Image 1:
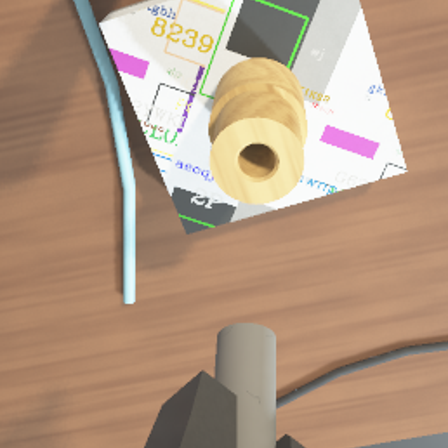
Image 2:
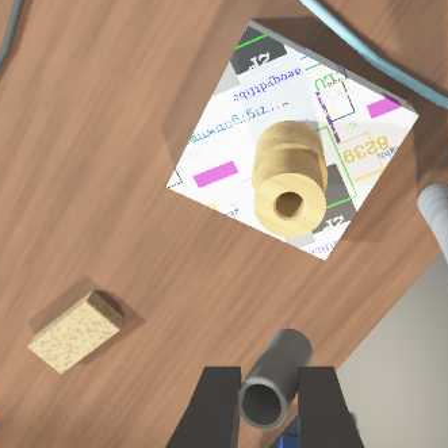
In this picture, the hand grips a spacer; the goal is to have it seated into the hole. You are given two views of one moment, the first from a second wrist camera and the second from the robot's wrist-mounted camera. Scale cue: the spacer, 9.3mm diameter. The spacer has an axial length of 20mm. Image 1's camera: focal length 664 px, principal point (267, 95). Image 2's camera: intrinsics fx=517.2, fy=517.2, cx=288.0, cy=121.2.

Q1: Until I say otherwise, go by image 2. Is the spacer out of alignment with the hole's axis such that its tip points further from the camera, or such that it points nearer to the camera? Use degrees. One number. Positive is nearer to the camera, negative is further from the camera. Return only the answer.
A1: -17
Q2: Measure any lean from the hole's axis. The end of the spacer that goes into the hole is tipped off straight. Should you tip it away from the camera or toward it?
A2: toward
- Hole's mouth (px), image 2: (289, 205)
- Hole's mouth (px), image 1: (256, 162)
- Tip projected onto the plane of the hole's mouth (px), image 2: (289, 203)
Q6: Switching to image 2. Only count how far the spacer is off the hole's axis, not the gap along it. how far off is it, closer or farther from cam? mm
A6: closer, 1 mm
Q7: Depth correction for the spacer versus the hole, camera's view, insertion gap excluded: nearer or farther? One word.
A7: farther
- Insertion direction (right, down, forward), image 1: [0.00, -0.33, 0.94]
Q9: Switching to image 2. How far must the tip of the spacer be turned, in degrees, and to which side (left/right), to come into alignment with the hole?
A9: 15 degrees, left
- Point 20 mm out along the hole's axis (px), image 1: (255, 200)
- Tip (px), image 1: (246, 337)
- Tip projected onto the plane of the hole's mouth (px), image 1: (254, 164)
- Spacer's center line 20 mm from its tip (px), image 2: (261, 404)
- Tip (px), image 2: (290, 350)
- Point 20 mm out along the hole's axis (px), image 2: (290, 239)
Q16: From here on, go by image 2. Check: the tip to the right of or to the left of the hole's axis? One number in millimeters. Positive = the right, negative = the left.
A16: 0
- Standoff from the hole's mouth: 64 mm
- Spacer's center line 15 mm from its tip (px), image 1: (242, 437)
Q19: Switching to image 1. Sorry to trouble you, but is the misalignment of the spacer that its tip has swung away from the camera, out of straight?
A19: No
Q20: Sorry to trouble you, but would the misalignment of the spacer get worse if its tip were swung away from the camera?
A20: No
